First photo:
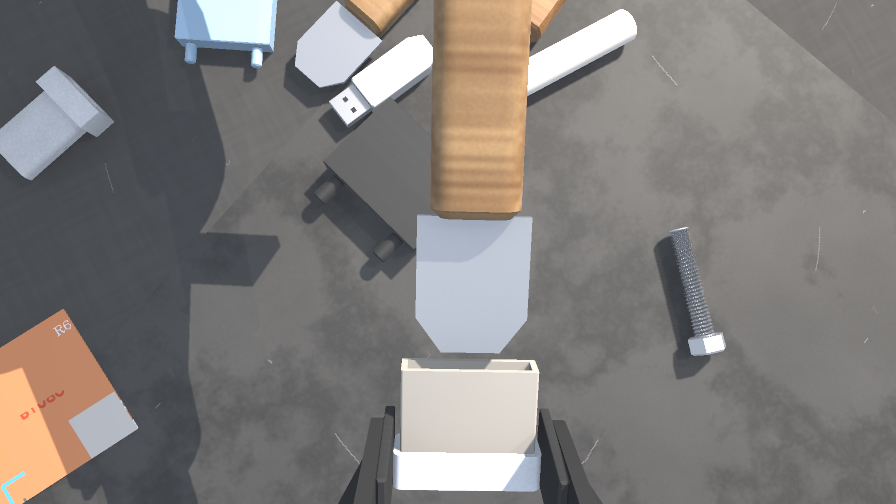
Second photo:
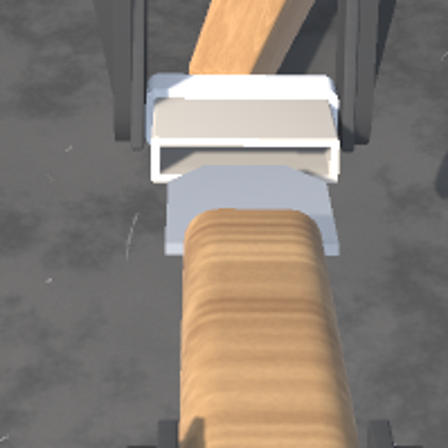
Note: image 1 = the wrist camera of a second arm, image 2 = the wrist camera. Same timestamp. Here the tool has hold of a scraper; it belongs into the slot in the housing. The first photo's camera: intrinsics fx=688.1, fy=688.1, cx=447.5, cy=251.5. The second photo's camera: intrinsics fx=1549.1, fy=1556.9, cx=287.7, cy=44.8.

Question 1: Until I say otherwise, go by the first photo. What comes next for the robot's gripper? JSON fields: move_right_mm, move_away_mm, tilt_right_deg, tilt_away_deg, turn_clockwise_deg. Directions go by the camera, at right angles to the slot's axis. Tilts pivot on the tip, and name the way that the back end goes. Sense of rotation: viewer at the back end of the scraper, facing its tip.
{"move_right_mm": 0.0, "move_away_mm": 0.0, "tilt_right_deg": 0, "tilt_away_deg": 0, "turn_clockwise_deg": 0}
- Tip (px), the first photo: (470, 352)
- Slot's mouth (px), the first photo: (469, 365)
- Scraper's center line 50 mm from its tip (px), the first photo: (477, 122)
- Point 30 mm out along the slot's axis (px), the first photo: (474, 232)
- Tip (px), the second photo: (245, 167)
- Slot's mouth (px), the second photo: (245, 160)
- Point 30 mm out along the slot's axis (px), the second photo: (251, 238)
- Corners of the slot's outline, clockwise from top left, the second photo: (159, 145), (330, 147), (329, 175), (159, 173)
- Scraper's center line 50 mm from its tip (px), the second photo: (257, 313)
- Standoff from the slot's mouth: 3.1 mm
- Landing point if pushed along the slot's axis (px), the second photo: (245, 160)
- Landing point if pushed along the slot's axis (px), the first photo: (469, 365)
